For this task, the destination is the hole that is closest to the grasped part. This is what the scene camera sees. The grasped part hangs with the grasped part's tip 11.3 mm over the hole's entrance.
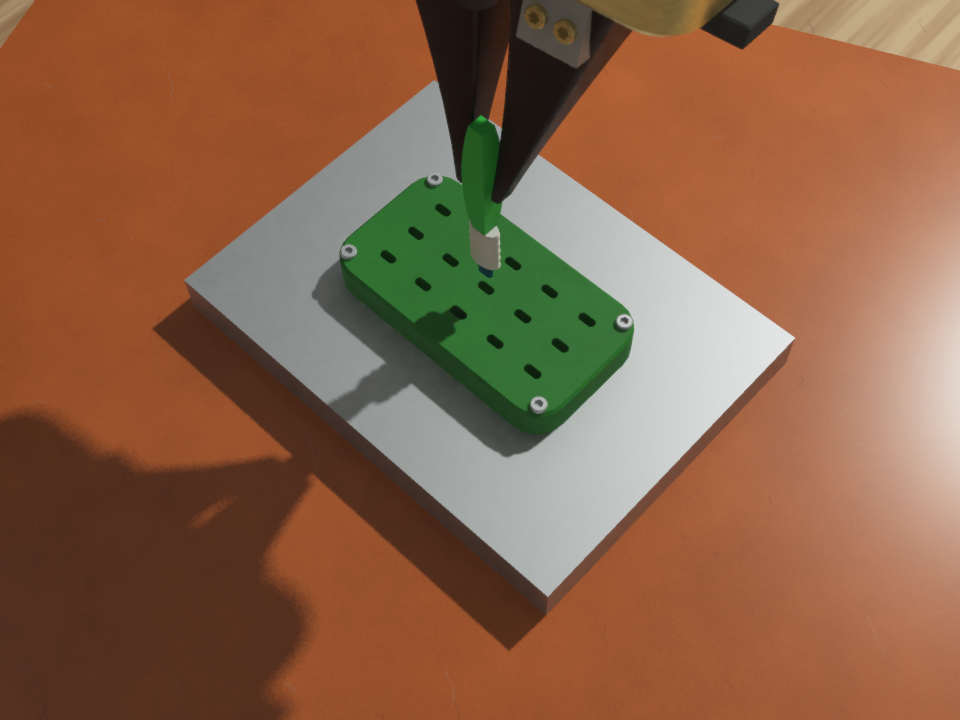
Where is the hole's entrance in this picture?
[485, 287]
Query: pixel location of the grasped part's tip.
[485, 272]
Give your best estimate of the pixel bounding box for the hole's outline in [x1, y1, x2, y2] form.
[477, 281, 494, 294]
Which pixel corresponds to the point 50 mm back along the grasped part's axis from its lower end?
[482, 169]
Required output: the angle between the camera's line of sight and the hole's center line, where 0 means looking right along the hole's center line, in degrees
33.4°
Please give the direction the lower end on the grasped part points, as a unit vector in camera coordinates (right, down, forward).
[0.02, 0.51, 0.86]
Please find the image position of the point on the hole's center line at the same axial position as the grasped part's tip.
[485, 267]
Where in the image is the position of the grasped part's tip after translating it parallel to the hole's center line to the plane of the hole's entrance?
[486, 292]
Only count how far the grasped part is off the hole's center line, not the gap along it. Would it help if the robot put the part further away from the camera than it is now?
Yes
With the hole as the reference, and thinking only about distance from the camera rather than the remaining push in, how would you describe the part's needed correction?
Further from the camera
